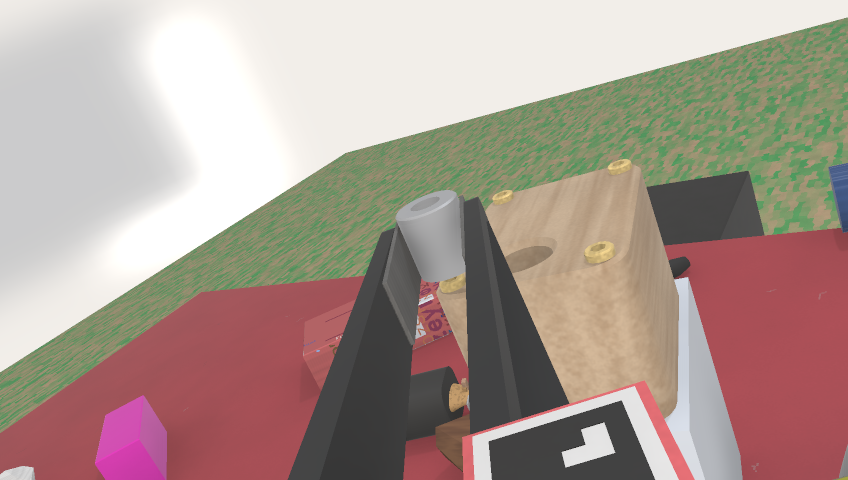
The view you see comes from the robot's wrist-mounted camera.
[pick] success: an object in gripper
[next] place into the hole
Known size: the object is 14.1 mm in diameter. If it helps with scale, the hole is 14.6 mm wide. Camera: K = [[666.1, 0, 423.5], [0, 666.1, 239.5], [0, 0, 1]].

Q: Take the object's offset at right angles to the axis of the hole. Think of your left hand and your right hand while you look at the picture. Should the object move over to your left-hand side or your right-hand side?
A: It should move over to the right-hand side.

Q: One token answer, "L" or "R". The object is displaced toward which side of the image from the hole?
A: L

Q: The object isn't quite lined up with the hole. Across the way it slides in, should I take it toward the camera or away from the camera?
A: away

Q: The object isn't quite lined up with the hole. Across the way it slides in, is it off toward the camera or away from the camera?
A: toward
